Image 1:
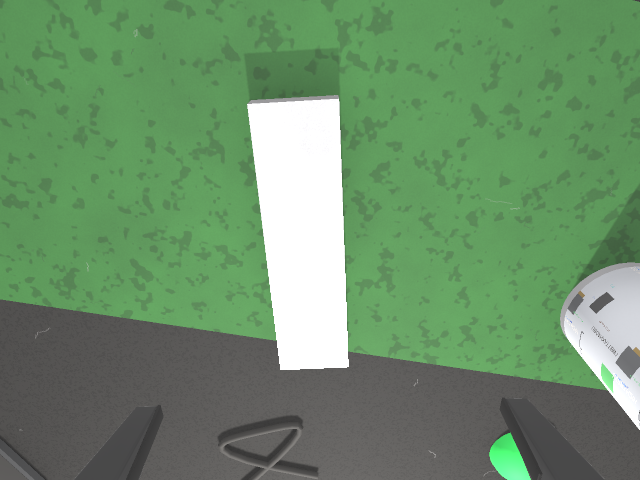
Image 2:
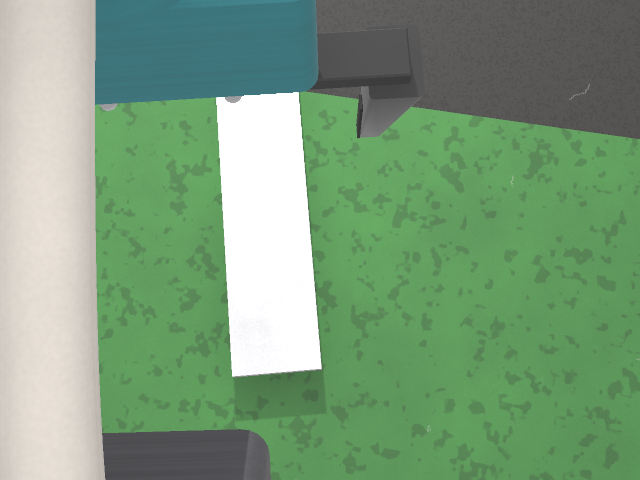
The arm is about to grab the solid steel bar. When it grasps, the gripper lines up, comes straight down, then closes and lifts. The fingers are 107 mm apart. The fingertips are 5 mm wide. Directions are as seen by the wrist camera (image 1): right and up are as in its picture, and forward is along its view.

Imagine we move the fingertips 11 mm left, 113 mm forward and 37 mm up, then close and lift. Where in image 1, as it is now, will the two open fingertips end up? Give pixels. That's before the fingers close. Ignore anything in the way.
[213, 269] and [399, 264]

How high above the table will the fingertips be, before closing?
5 mm

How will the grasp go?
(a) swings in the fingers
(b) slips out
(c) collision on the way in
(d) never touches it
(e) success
e

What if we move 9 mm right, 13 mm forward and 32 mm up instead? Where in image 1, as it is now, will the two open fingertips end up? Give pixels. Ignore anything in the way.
[201, 304] and [510, 296]

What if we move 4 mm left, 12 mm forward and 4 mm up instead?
[164, 384] and [473, 377]

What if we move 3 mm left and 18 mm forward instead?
[172, 391] and [471, 384]

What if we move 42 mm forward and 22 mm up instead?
[199, 317] and [457, 310]

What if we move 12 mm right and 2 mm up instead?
[199, 404] and [538, 397]

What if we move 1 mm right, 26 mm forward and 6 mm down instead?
[190, 399] and [473, 393]

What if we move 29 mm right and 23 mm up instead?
[253, 339] and [592, 331]

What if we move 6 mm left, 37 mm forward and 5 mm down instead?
[181, 386] and [447, 380]
